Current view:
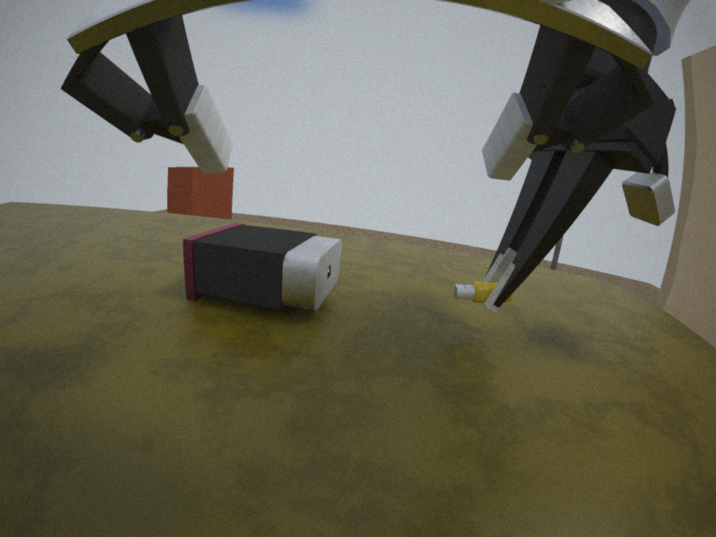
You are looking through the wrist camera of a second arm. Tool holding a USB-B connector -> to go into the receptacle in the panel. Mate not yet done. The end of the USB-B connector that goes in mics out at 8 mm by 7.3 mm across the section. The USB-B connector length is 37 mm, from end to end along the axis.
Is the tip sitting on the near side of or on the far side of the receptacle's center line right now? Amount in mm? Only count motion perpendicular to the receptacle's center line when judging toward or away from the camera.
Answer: Unclear from this view: somewhere between 6.0 mm to the near side and 8.0 mm to the far side. A closer look or another angle would help.

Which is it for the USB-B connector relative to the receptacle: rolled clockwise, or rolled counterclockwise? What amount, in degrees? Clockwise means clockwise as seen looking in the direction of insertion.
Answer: Hard to tell from this view: somewhere between 18° clockwise and 18° counterclockwise. I'd look again from closer, or from another side.

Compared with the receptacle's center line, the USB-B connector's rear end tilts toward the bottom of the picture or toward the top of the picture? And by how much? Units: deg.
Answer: 6° up

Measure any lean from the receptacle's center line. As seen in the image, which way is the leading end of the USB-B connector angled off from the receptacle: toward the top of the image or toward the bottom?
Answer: bottom

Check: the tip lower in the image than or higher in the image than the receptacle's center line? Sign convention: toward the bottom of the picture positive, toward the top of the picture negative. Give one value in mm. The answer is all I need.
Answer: 0.4

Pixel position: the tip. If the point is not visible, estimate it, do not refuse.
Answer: x=455, y=291

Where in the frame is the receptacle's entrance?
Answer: x=329, y=271

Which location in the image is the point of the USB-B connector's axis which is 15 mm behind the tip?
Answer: x=478, y=292

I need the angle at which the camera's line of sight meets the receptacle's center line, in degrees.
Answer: 78

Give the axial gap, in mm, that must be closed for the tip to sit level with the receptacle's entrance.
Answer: 80.9 mm

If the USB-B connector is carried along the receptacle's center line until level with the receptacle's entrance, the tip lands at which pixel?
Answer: x=328, y=271

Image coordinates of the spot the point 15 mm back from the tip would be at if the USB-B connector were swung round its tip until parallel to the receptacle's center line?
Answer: x=478, y=294
